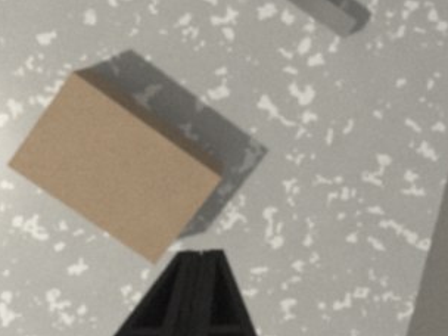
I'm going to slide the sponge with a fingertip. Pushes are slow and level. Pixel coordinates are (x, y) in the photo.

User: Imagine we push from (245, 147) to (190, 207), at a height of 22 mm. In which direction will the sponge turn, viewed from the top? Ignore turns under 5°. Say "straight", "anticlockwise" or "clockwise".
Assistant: clockwise
